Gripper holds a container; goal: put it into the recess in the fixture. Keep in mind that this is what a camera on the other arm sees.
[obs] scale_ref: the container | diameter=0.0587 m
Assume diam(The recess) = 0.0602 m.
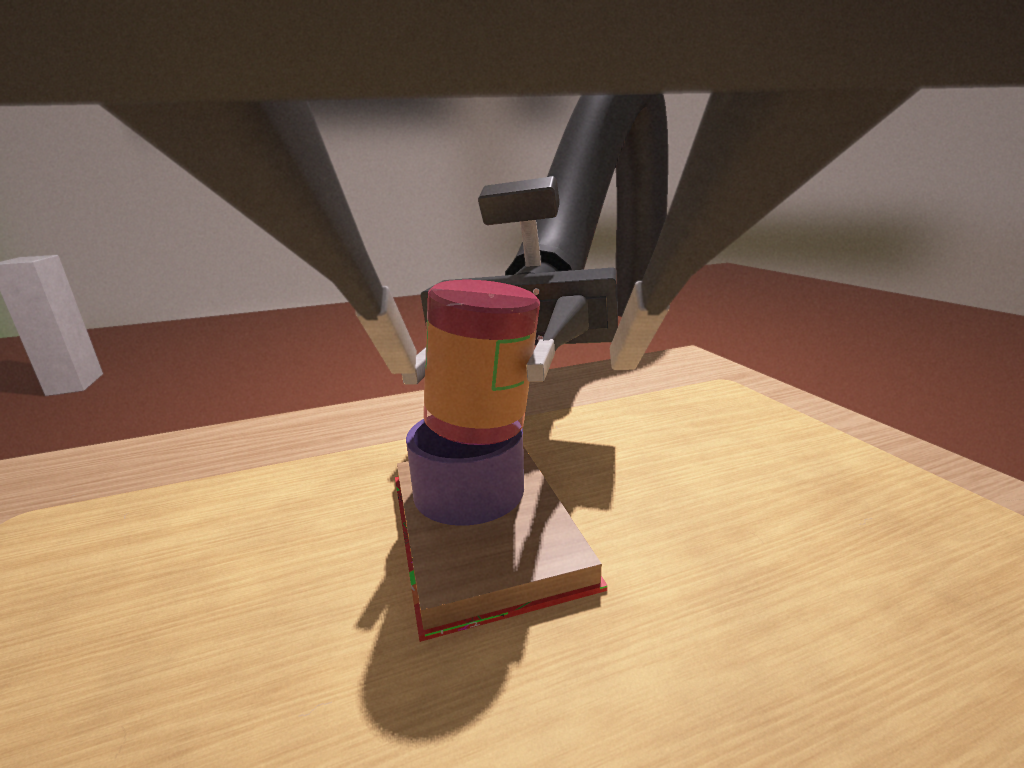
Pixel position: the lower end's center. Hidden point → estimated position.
(473, 419)
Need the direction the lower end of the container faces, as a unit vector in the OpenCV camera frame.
[-0.11, 0.90, 0.42]
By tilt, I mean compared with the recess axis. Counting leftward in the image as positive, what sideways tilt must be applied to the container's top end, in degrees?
8°
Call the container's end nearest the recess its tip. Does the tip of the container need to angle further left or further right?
Further right
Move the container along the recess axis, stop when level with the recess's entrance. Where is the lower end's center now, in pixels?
(474, 432)
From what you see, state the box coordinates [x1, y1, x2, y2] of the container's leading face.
[426, 398, 520, 444]
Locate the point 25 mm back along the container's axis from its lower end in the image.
(477, 381)
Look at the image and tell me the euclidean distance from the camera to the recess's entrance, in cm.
29.5 cm
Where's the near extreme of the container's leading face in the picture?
(475, 444)
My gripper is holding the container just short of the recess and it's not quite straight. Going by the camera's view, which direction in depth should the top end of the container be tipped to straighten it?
Away from the camera
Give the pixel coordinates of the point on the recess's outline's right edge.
(514, 428)
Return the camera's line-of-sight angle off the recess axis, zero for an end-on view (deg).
62
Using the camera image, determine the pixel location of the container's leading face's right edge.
(519, 421)
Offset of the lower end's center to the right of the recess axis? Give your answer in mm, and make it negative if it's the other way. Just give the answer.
6
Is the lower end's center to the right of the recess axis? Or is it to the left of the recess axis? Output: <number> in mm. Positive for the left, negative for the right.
-6
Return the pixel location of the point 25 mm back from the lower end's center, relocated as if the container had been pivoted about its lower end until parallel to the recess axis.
(471, 380)
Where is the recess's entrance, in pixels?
(464, 432)
